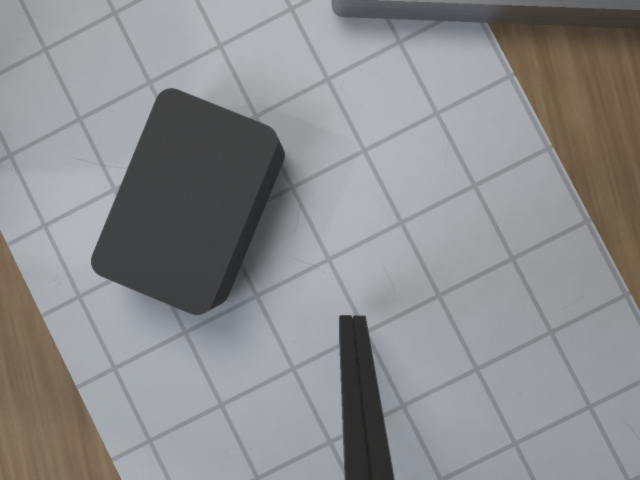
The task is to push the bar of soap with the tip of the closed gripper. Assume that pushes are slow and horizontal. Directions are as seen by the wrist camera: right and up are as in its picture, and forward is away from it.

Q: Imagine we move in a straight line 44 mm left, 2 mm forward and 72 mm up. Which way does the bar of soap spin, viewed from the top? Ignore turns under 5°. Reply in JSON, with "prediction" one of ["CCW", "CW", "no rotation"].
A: {"prediction": "CCW"}

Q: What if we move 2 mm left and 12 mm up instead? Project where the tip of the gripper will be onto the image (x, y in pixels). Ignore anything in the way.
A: (346, 298)
